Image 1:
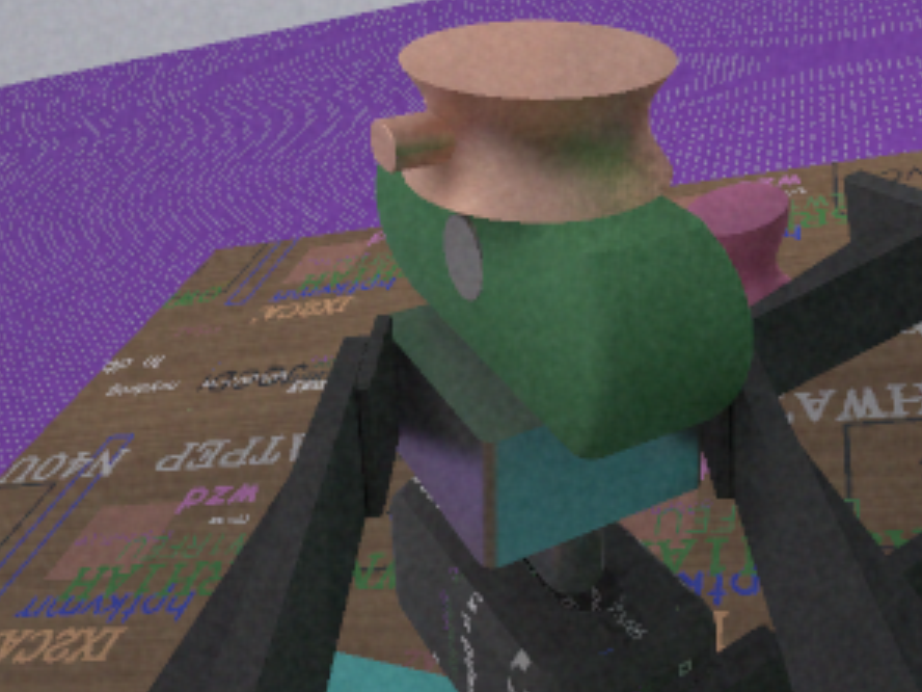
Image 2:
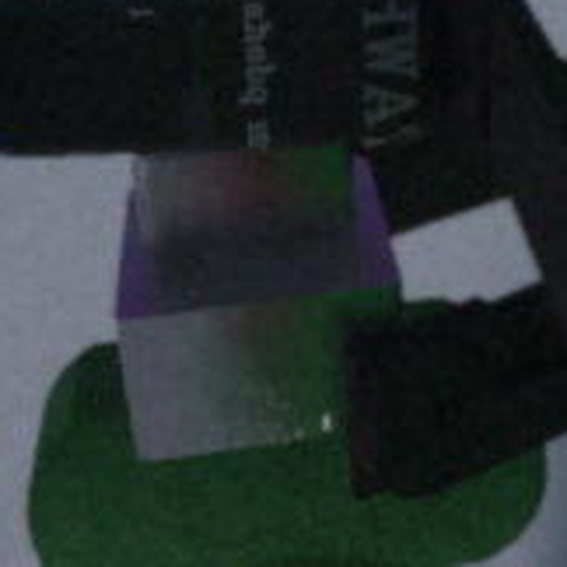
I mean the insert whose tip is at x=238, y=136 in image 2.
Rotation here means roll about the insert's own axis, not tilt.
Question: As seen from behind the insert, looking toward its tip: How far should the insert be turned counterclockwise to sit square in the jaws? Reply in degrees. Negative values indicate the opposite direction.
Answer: -28

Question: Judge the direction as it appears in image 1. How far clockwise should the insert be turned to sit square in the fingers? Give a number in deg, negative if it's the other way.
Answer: 28

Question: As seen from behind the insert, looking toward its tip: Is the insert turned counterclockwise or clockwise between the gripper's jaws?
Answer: counterclockwise
